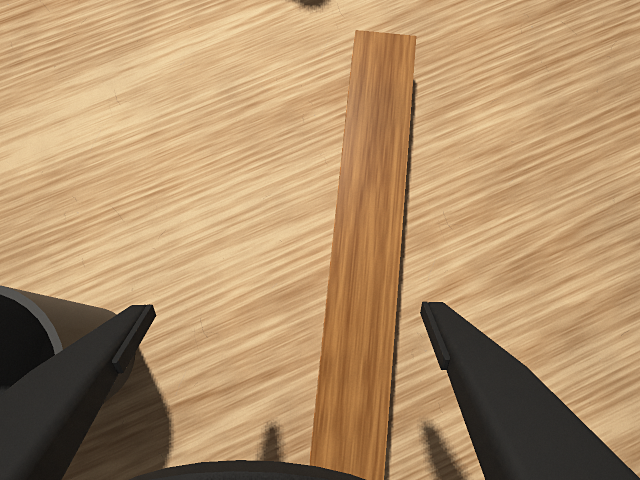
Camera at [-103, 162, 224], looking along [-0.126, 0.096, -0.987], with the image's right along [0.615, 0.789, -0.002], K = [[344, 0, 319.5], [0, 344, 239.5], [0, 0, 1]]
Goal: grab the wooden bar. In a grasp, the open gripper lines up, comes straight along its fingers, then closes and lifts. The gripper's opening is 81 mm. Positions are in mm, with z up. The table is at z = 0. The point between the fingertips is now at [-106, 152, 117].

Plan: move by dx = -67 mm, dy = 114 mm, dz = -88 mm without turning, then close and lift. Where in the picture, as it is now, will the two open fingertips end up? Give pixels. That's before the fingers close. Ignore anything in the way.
[317, 100] and [449, 98]

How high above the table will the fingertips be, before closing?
28 mm

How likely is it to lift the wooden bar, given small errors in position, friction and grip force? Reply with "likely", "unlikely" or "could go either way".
could go either way
